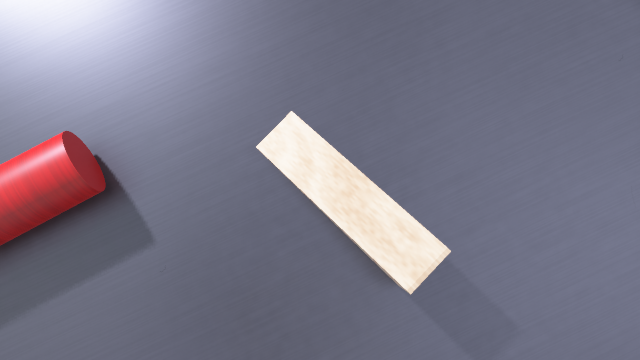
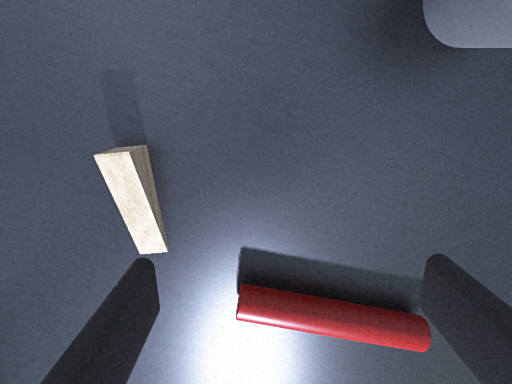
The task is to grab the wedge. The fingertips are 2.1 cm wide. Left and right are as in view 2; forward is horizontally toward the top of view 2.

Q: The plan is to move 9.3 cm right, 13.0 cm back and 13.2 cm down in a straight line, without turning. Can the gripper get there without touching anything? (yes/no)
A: no
